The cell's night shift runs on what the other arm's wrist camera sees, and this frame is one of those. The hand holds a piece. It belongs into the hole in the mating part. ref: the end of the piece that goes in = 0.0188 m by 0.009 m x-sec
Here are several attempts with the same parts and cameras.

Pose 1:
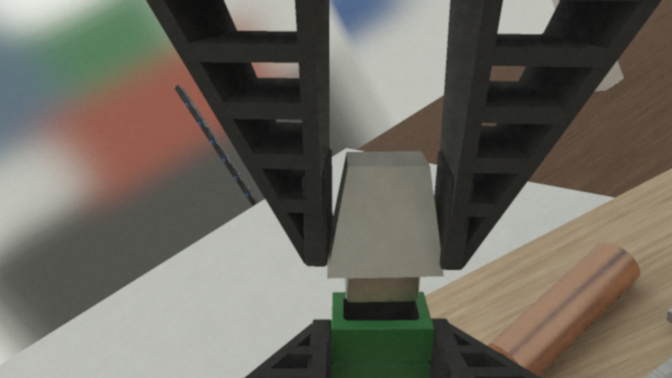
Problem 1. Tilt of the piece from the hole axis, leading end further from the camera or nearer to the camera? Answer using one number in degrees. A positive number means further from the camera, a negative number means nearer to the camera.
0.0
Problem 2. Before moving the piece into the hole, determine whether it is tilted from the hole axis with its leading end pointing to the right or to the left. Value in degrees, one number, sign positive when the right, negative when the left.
0.0
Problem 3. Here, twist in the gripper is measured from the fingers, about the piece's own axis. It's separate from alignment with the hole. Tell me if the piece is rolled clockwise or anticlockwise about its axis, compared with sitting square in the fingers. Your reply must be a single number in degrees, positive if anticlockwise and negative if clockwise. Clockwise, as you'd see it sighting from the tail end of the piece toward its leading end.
4.6
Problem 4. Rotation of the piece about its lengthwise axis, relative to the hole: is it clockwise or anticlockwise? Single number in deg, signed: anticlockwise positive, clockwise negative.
1.5
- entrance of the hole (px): (380, 308)
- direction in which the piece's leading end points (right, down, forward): [-0.01, 0.91, 0.42]

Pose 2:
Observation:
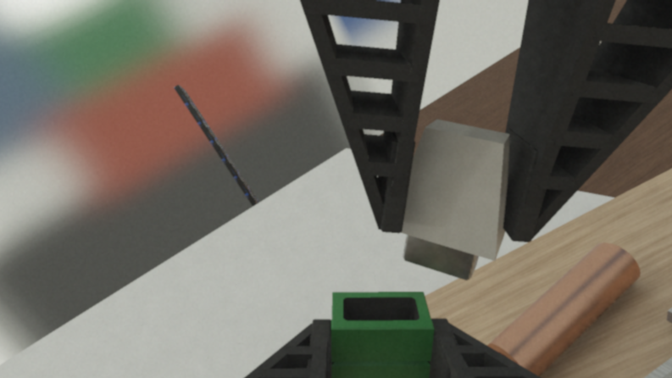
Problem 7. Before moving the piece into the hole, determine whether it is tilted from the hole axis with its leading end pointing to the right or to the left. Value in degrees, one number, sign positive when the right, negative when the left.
-5.6
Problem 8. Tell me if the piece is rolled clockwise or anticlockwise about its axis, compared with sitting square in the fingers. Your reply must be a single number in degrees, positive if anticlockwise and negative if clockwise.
-25.8
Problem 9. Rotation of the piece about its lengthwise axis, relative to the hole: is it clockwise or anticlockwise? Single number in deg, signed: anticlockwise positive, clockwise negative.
-25.8
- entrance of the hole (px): (380, 308)
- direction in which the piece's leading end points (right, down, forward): [-0.11, 0.90, 0.42]

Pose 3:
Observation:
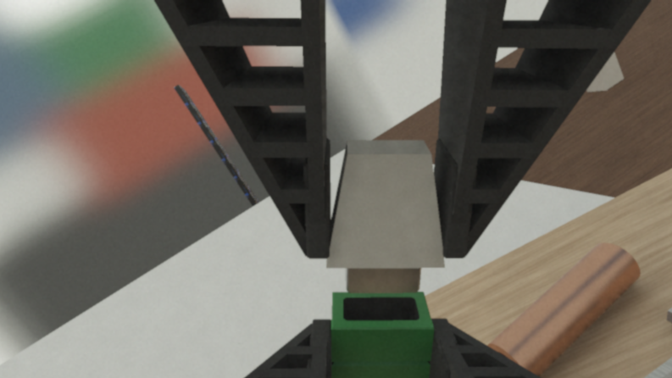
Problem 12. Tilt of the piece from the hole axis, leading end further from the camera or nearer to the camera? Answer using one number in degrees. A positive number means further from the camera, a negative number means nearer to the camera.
0.0
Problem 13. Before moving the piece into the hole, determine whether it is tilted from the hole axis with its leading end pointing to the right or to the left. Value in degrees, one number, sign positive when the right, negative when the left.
0.0
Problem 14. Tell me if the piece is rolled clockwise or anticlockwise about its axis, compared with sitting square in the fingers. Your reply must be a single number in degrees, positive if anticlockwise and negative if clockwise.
0.0
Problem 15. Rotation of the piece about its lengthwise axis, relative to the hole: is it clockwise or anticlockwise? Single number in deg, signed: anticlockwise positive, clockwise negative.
0.0
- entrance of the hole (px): (380, 308)
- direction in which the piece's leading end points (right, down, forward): [-0.01, 0.91, 0.42]

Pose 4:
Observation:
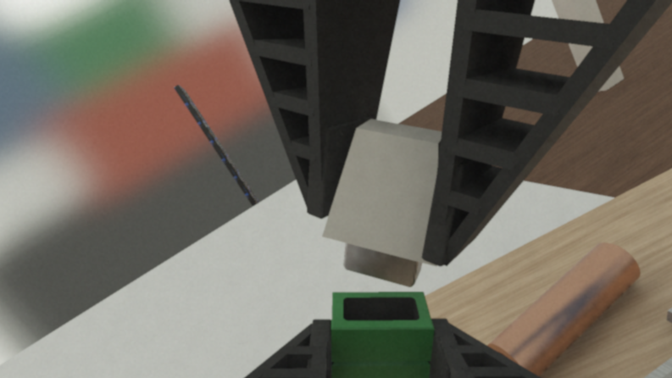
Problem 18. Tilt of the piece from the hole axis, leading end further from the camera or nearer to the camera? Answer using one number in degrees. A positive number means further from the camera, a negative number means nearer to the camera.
-0.6
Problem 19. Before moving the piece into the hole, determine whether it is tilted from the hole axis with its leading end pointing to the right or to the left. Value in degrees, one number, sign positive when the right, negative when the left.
-5.0
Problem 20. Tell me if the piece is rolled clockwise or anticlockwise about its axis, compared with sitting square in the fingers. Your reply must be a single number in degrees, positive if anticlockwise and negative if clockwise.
14.3
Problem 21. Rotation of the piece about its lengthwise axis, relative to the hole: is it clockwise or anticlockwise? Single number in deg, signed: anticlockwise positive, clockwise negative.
-21.0
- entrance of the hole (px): (380, 308)
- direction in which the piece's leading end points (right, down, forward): [-0.10, 0.90, 0.42]

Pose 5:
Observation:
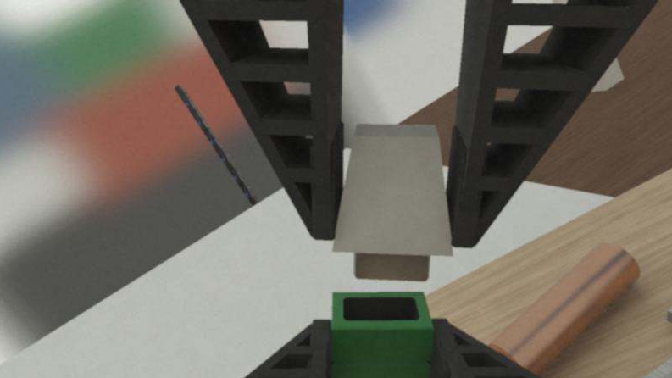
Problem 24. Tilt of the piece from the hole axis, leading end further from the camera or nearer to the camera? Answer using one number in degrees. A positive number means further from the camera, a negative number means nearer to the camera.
0.1
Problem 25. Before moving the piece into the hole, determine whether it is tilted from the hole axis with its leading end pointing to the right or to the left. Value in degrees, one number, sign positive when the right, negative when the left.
0.9
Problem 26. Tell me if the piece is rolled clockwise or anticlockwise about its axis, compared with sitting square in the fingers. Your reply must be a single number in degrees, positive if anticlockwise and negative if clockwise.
0.0
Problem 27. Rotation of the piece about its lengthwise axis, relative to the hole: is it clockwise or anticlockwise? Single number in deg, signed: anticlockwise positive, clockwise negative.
-6.2
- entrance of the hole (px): (380, 308)
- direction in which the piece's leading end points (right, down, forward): [0.01, 0.91, 0.43]
